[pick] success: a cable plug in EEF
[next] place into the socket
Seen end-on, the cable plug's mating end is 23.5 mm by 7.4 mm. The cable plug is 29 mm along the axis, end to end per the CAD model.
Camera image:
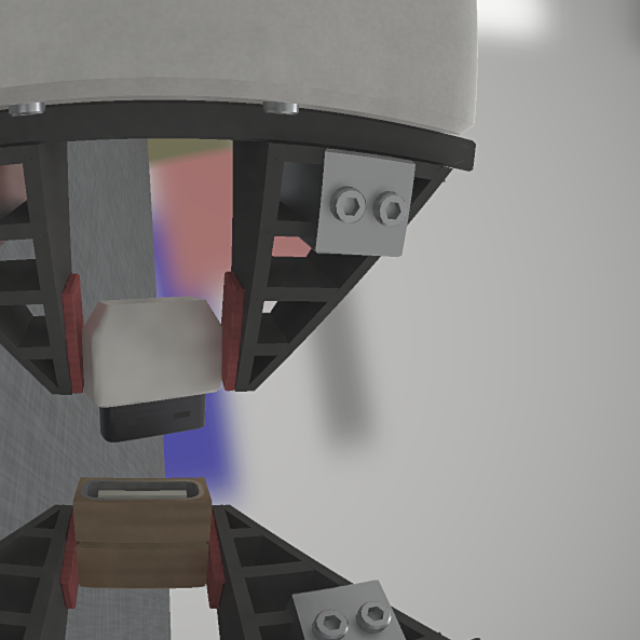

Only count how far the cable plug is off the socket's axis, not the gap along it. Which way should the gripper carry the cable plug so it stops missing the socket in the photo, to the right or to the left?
It should carry it to the left.

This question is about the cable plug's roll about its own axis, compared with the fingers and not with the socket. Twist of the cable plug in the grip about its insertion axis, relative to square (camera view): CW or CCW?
CCW

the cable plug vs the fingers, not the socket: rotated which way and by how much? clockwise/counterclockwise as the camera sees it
counterclockwise, 20.2°

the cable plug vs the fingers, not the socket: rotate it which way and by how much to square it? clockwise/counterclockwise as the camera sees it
clockwise, 20.2°

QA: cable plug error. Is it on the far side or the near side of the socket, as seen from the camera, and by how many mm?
Far side, 7.6 mm

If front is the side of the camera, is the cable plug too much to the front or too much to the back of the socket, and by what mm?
Too much to the back, 7.6 mm.

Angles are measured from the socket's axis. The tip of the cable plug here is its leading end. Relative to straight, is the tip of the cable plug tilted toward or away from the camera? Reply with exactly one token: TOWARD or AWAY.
AWAY

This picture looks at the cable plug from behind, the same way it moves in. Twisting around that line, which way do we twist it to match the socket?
Clockwise.

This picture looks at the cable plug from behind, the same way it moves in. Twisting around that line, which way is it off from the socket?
Counterclockwise.
